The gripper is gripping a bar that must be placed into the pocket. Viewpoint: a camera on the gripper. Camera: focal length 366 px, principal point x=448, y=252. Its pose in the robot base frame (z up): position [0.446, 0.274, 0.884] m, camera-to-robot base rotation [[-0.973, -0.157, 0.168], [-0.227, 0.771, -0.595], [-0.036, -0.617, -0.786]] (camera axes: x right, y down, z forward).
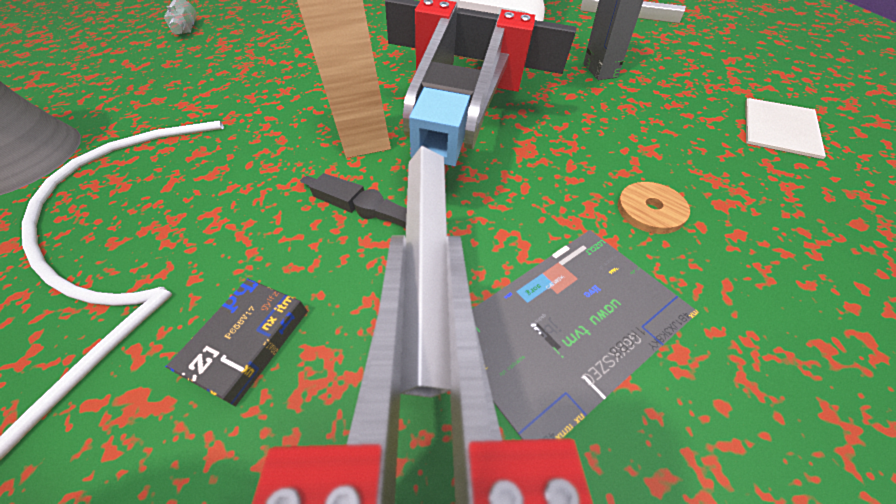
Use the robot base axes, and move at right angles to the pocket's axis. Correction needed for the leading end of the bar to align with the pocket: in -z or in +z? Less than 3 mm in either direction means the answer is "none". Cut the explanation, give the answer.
none
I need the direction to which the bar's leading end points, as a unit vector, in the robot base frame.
[0.25, -0.96, 0.08]
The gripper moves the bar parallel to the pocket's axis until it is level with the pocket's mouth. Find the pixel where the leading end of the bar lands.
x=433, y=142
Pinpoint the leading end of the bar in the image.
x=426, y=160
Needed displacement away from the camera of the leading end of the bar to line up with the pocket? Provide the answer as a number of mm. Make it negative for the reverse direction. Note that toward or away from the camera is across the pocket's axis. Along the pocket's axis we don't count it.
-0.1
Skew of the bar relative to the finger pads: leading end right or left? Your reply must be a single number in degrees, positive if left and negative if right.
0
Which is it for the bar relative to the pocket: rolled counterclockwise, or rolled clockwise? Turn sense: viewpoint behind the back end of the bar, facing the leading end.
clockwise
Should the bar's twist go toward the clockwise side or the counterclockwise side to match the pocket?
counterclockwise
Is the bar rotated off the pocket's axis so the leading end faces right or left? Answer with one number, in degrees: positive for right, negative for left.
-15
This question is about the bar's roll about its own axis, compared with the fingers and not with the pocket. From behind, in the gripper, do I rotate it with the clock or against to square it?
against
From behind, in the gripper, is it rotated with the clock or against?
with
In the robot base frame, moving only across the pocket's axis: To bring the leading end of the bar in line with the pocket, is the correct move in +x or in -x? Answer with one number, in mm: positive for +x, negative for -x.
0.0
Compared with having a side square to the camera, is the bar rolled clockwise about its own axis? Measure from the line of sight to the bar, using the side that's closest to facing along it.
yes
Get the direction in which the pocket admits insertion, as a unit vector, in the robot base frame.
[0.00, -1.00, 0.03]
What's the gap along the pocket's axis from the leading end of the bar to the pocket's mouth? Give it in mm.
10.6 mm
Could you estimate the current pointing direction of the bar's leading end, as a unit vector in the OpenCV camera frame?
[-0.03, -0.83, 0.55]
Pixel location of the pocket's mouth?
x=433, y=142
